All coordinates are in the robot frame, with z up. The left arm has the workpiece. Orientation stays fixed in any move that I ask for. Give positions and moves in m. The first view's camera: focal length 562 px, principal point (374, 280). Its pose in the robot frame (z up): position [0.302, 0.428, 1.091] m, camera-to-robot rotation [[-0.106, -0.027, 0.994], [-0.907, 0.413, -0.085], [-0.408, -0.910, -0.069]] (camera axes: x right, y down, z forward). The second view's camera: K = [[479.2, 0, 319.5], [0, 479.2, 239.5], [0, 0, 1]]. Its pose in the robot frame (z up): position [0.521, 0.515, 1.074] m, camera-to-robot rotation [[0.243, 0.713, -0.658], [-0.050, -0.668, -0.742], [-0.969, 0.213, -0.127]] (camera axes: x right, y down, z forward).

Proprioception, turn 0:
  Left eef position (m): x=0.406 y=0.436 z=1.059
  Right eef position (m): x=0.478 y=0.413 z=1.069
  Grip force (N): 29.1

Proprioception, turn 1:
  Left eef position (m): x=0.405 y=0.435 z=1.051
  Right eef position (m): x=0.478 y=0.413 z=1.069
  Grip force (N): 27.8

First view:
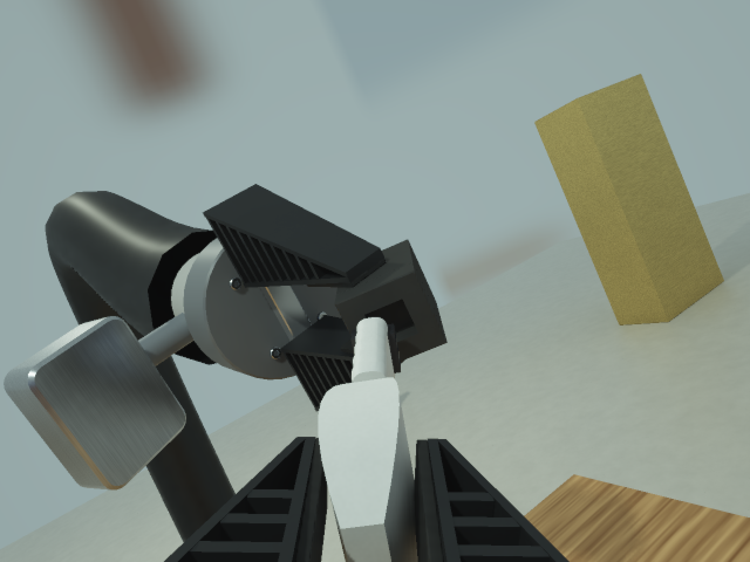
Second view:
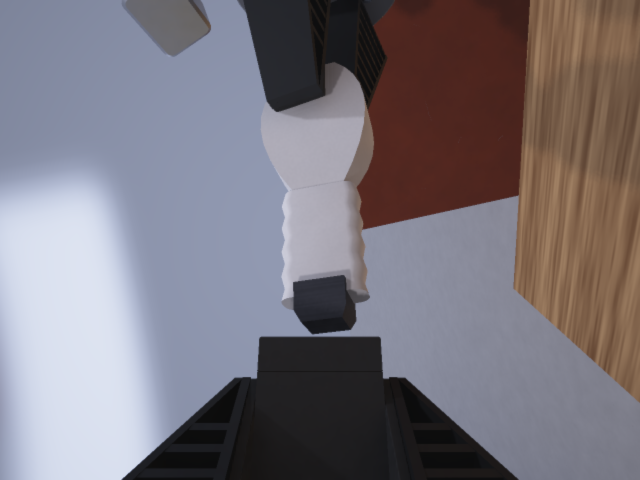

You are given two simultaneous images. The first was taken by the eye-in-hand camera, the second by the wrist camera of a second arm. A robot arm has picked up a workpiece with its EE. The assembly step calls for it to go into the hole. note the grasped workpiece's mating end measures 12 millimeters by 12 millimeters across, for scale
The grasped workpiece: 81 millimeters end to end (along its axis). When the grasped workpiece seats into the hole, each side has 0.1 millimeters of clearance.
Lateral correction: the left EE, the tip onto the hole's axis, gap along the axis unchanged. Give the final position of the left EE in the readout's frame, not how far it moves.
x=0.403 y=0.430 z=1.052
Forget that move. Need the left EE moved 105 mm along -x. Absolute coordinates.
x=0.300 y=0.435 z=1.051
